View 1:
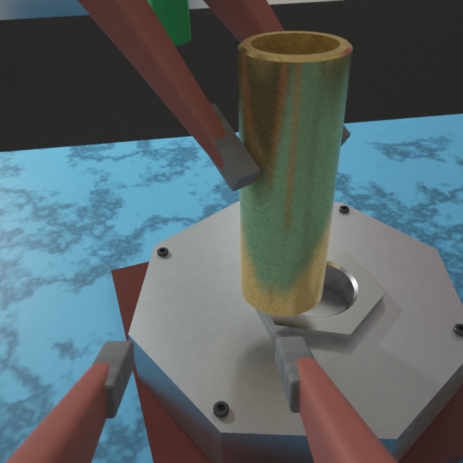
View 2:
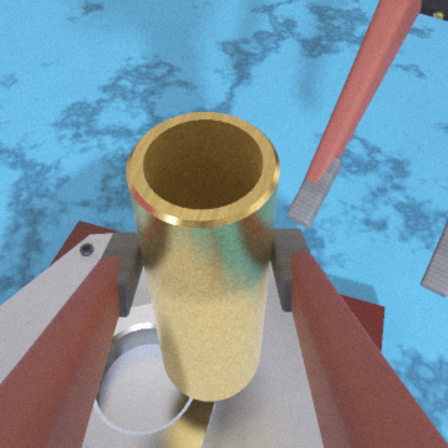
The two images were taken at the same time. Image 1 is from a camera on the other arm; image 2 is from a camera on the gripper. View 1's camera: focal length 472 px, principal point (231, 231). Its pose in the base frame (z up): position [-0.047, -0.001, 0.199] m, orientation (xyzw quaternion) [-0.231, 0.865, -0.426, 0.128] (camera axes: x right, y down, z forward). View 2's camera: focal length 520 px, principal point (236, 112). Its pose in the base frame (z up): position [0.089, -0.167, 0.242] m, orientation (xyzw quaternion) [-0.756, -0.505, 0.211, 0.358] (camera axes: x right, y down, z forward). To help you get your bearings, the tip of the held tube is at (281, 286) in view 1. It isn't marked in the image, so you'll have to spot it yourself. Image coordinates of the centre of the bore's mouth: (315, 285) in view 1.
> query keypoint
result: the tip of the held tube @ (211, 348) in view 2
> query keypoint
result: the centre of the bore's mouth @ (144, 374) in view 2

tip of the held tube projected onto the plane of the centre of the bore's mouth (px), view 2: (211, 367)
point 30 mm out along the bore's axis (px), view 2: (138, 335)
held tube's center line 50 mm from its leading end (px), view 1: (287, 182)
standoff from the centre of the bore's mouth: 15.6 mm
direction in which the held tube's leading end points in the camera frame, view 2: [-0.01, 0.74, 0.68]
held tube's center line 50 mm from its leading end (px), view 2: (208, 273)
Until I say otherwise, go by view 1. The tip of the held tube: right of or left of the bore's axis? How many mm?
left, 14.7 mm
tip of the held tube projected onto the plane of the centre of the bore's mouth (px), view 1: (280, 312)
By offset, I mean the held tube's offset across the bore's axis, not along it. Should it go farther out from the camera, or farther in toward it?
Farther out from the camera, 19.4 mm.
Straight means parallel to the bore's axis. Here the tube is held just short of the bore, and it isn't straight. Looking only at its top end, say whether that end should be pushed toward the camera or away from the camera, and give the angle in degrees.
Toward the camera, 2.3°
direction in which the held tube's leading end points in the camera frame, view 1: [0.02, 0.82, 0.57]
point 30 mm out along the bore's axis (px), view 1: (320, 235)
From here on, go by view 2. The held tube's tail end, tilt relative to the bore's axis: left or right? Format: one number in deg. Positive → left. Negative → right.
1.8
